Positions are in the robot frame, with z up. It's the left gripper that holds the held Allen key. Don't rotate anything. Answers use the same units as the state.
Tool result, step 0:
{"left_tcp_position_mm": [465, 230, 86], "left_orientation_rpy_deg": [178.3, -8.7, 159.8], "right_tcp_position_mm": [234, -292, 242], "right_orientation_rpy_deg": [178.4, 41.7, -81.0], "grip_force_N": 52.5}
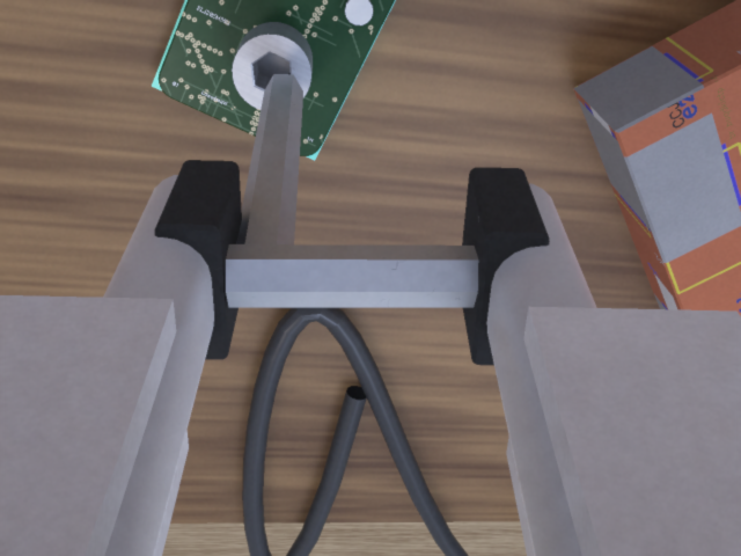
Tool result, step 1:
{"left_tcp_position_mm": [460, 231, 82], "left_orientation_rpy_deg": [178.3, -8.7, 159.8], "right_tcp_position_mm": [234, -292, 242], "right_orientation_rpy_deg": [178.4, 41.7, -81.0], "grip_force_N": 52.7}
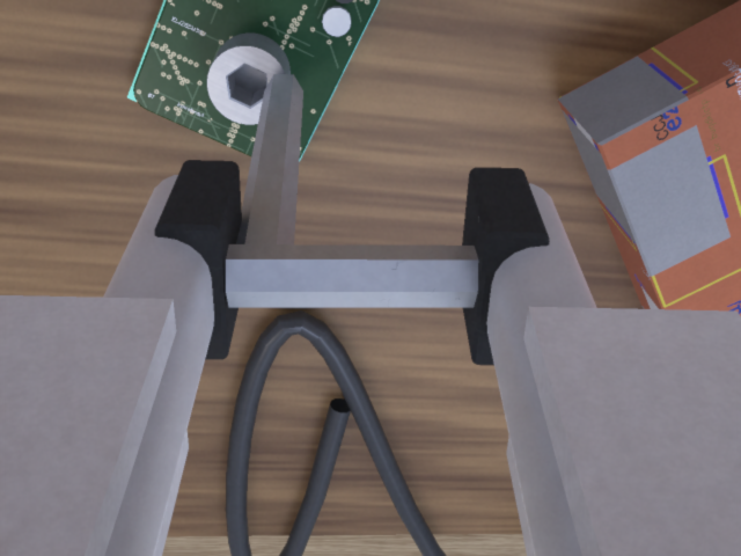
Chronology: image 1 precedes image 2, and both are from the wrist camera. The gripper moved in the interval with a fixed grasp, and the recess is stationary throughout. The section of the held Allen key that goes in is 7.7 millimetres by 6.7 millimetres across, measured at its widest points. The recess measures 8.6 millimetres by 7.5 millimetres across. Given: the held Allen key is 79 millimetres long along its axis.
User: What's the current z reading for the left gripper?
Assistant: 82
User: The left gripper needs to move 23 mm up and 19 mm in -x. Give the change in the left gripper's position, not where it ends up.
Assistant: [-19, 0, 23]
